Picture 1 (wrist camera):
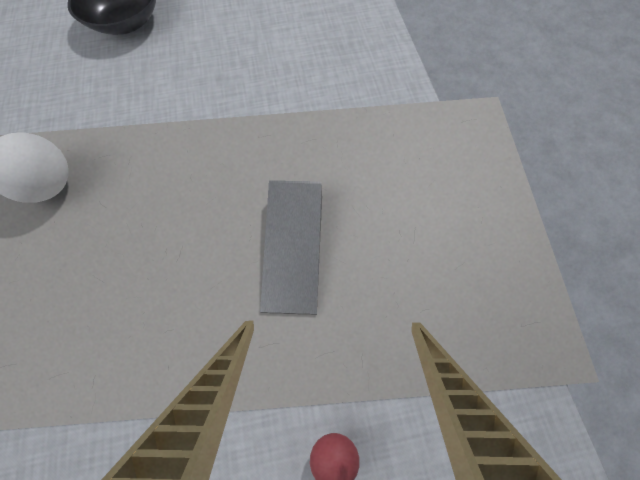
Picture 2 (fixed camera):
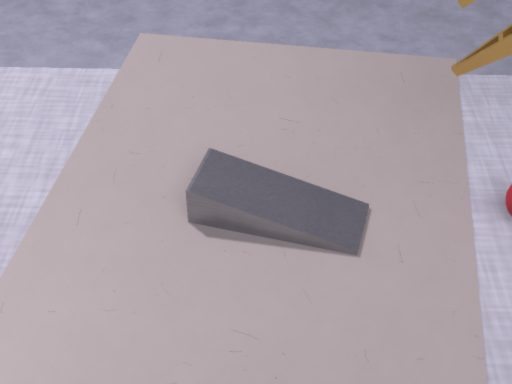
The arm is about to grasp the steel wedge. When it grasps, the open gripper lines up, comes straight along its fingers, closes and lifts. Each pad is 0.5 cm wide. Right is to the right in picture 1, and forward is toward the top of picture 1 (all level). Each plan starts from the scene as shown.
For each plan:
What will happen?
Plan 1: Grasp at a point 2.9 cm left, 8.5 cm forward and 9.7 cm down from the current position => The fingers miss it, and close on air.
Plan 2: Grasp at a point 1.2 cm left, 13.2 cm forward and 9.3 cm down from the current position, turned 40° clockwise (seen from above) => It slips out of the fingers as they lift.
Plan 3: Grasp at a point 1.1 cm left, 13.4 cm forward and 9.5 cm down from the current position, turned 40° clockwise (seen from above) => It slips out of the fingers as they lift.
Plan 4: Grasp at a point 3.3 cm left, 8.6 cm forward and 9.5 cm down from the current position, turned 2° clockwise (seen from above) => The fingers miss it, and close on air.
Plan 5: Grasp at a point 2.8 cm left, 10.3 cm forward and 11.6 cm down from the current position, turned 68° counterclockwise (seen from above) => A finger hits the steel wedge on the way in.
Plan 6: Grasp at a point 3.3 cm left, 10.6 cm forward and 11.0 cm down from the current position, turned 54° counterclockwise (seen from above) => A finger hits the steel wedge on the way in.
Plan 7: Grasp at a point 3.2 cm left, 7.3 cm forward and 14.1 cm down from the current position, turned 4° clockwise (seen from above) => A finger hits the table on the way in.
